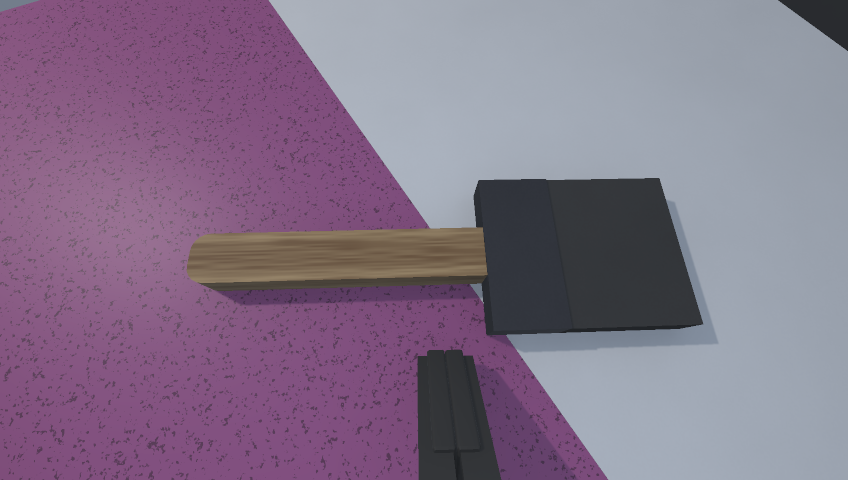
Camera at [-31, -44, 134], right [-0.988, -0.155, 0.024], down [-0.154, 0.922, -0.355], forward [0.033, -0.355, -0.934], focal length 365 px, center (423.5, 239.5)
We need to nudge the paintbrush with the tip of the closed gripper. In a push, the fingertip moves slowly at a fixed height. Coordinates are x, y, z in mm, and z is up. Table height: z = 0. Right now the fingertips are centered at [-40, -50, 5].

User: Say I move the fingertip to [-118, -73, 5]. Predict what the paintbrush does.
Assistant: It slides along with almost no turn.

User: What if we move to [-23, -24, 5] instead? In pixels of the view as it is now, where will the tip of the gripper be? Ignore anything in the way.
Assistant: [377, 445]

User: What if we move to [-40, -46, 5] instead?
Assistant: [442, 377]

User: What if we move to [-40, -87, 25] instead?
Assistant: [464, 243]
